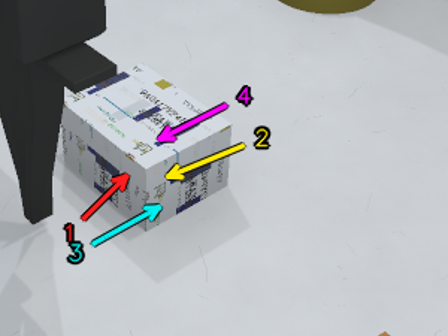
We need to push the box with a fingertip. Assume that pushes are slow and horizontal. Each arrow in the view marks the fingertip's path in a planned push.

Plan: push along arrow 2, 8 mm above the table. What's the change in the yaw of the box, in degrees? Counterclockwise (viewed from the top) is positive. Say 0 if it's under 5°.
-20
